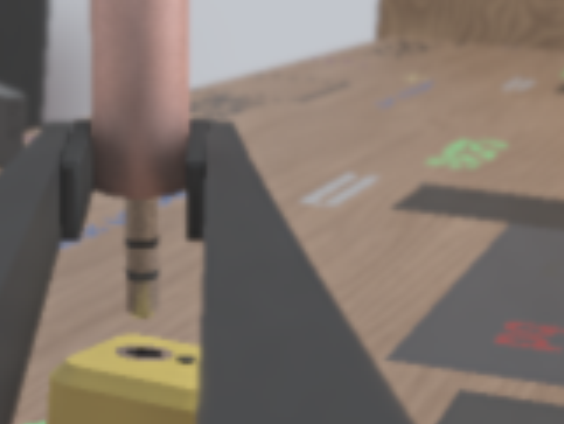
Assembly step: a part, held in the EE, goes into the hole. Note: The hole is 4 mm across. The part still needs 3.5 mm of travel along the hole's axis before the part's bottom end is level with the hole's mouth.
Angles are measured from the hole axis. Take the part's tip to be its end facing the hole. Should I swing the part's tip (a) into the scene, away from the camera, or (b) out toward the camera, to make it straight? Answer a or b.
b
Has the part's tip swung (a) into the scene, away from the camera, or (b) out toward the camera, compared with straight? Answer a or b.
a
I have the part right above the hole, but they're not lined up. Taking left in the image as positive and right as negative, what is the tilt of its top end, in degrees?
4°
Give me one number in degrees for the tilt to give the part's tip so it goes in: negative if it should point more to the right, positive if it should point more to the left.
+4°
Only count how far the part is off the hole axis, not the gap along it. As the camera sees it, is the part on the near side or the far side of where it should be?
the far side
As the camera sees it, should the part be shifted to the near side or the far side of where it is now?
the near side
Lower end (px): x=142, y=314
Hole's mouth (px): x=144, y=353
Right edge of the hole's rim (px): x=163, y=354
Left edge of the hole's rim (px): x=125, y=351
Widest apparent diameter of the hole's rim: 38 px
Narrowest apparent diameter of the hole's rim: 10 px
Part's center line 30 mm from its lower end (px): x=139, y=34
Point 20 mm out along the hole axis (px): x=157, y=164
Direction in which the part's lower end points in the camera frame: [0.00, 0.97, 0.22]
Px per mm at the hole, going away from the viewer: 2.5
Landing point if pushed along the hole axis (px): x=140, y=346
